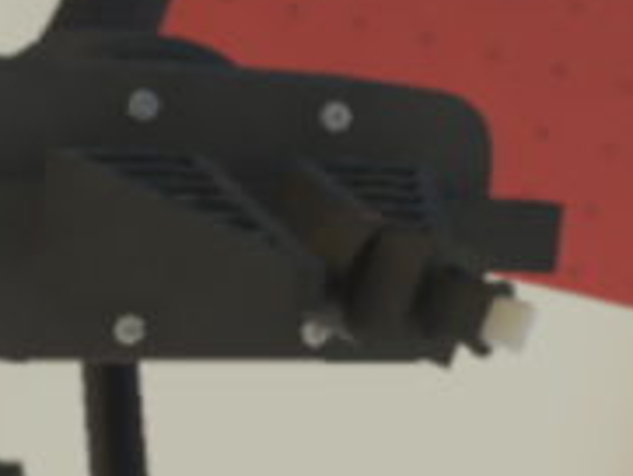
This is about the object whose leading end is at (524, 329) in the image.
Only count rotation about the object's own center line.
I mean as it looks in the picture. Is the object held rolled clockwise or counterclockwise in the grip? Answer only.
clockwise
